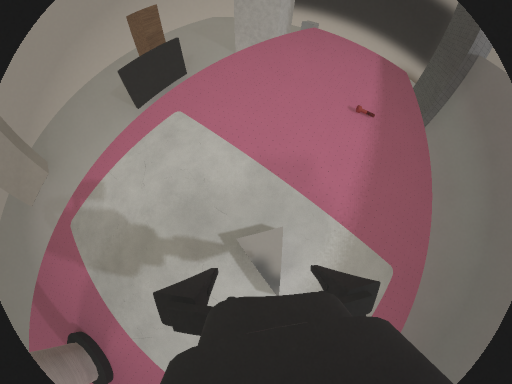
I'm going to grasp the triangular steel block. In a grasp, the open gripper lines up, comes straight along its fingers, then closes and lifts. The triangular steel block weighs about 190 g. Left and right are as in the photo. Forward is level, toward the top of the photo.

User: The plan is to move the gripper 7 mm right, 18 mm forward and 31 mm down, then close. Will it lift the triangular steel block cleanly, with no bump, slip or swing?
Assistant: No.

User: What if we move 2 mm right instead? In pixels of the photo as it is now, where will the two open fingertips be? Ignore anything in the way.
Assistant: [220, 270] and [312, 267]
